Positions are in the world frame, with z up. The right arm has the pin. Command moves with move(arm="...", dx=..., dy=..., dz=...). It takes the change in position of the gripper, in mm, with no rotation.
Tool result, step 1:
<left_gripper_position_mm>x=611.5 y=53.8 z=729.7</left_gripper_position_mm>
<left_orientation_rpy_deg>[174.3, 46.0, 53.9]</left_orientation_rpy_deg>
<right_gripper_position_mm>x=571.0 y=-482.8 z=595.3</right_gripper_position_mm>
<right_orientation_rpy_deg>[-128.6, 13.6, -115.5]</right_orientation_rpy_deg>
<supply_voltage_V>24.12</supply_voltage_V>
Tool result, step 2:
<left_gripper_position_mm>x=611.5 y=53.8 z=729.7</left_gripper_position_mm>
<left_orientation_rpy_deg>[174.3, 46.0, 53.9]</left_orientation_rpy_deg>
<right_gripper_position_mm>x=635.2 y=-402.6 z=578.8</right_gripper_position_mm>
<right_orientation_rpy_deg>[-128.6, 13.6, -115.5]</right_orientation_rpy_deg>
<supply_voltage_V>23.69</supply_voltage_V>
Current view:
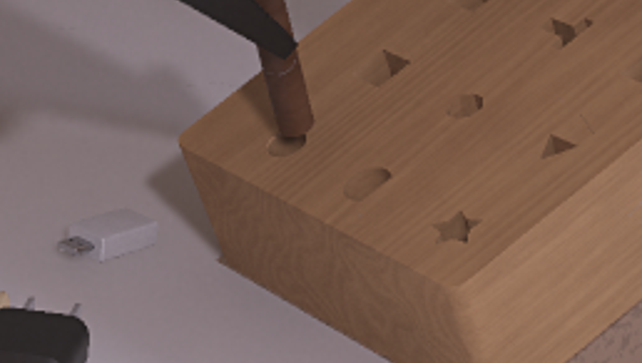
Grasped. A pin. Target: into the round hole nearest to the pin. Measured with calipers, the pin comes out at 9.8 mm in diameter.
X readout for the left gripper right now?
611.5

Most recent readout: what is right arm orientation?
[-128.6, 13.6, -115.5]

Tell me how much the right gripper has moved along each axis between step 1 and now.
x=64.2 y=80.2 z=-16.5
